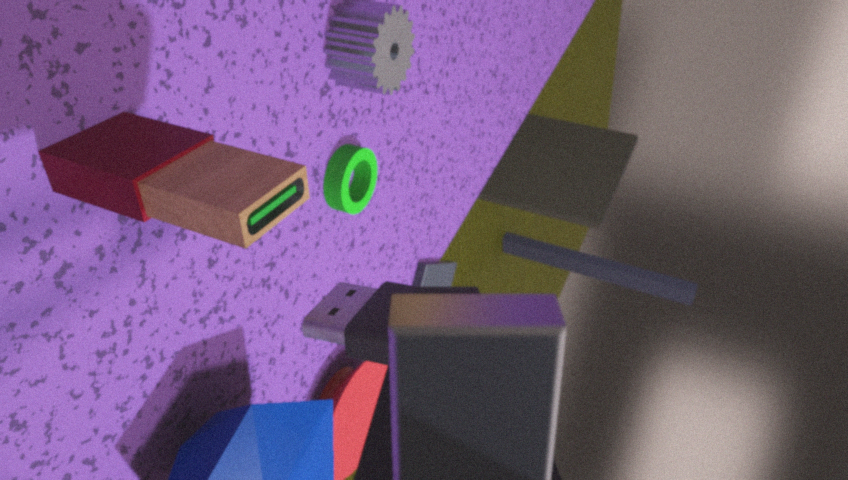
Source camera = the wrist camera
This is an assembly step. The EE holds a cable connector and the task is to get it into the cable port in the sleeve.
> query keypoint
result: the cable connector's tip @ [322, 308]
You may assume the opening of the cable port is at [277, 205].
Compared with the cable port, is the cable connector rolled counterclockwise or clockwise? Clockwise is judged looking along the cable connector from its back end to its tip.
Clockwise
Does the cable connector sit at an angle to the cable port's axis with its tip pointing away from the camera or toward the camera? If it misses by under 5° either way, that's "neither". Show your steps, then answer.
If it were straight, the cable connector would be seen about 62° from end-on
It's seen about 64° from end-on
Its back end leans 64 - 62 = 2° away from the camera, so its tip points toward the camera
=> neither
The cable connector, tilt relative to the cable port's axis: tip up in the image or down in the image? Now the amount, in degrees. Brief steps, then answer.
Tip at [322, 308]
10 mm back along its center line: [359, 315]
If it were straight, that would be at [356, 320]
The difference has a component of 5.2 px up in the image
At about 4.09 px/mm, that's 5.2 / 4.09 = 1.3 mm
Its back end leans asin(1.3 / 10) = 7° that way, so its tip points down in the image
=> Down, 7°
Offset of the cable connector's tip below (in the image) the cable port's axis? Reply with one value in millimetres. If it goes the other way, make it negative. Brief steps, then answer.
Tip at [322, 308], cable port at [277, 205]
Gap along the axis ≈ 11.3 mm
Pushed straight in, it lands at [286, 295]
Its miss has a component of 82.2 px down in the image
Scale that way ≈ 4.06 px/mm
Offset = 82.2 / 4.06 = 20.2 mm
=> 20.2
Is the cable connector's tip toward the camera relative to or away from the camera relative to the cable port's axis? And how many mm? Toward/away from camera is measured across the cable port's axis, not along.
Away, 16.9 mm
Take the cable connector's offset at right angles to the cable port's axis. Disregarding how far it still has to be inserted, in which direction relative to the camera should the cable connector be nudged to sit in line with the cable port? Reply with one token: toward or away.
toward
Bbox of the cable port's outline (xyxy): [247, 177, 304, 234]
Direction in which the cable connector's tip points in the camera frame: [-0.94, -0.14, 0.30]
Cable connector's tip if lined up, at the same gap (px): [316, 217]
